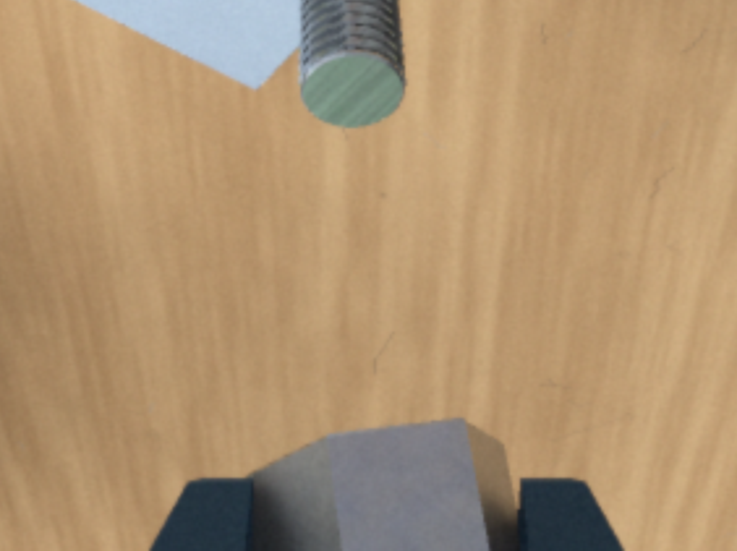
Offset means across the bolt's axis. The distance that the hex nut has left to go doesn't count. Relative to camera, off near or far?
Near

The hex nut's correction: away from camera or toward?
Away from the camera.

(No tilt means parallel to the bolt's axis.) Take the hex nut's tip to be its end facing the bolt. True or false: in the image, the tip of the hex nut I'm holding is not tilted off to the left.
False

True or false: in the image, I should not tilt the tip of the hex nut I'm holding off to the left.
True

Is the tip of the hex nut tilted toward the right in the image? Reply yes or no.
no

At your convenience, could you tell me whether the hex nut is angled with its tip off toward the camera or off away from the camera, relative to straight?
Toward

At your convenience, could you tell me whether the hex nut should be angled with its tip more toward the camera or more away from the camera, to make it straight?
Away

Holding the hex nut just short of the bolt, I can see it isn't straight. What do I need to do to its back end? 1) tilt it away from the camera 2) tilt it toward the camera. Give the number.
2
